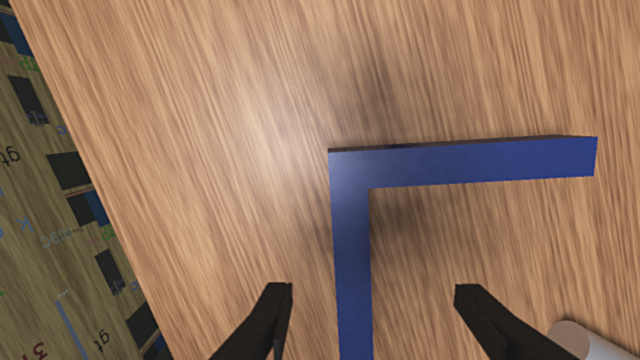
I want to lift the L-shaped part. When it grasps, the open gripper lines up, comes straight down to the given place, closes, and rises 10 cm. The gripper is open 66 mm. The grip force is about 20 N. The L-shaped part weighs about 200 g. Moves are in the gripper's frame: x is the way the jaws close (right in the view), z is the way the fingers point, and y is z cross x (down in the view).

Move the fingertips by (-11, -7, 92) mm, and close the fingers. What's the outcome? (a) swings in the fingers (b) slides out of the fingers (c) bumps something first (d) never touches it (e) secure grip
e

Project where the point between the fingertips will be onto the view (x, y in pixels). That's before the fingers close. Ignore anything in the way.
(338, 212)

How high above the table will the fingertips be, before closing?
8 mm
